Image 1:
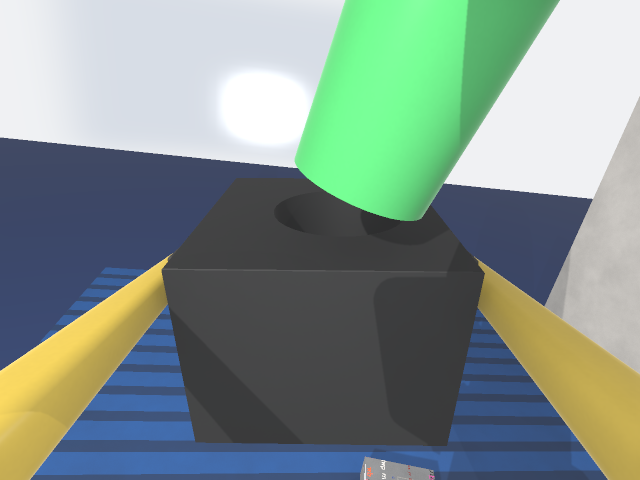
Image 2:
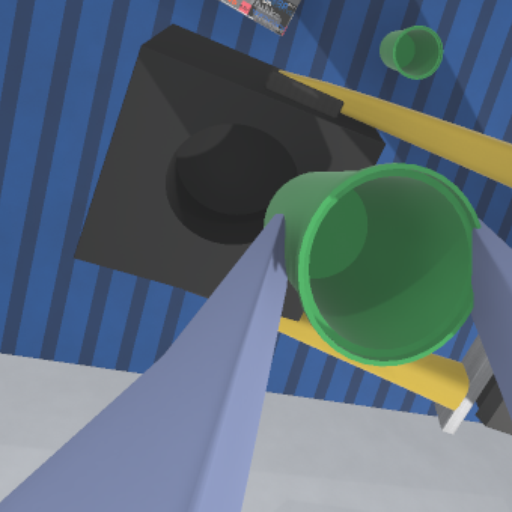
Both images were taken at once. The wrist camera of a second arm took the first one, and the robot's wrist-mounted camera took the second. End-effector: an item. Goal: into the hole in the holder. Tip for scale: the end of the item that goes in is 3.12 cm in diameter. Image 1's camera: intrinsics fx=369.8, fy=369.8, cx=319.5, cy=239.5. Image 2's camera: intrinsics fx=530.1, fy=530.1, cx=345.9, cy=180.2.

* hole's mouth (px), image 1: (338, 210)
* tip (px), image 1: (359, 183)
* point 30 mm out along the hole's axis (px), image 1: (341, 105)
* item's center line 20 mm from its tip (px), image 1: (401, 95)
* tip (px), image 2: (318, 226)
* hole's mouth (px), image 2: (233, 187)
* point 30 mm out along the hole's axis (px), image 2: (227, 234)
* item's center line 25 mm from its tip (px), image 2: (347, 240)
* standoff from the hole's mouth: 15 mm
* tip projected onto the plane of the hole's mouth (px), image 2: (313, 203)
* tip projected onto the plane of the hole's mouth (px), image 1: (356, 245)
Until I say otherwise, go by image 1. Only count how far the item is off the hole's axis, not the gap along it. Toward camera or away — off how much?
24 mm toward the camera.
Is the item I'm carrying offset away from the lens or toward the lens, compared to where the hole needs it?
It's offset toward the lens.
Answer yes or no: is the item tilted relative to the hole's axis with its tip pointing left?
yes
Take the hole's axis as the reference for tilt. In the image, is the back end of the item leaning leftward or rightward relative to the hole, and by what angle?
Rightward, 21°
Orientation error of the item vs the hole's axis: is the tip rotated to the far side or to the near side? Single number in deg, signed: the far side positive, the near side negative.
+1
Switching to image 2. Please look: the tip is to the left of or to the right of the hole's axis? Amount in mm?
right, 24 mm
